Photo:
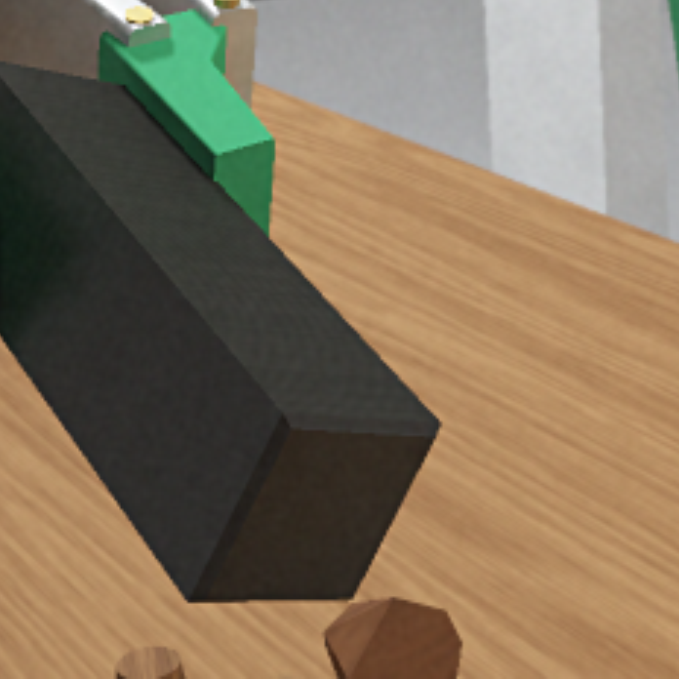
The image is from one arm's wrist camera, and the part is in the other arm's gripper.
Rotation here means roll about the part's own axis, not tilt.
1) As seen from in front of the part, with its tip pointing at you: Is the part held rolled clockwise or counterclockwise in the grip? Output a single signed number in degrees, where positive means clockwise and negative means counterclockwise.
25

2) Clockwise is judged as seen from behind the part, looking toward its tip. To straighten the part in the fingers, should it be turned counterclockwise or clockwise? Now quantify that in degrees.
clockwise, 25°

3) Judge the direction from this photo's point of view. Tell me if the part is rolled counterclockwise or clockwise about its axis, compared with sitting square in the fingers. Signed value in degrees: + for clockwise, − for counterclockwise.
25
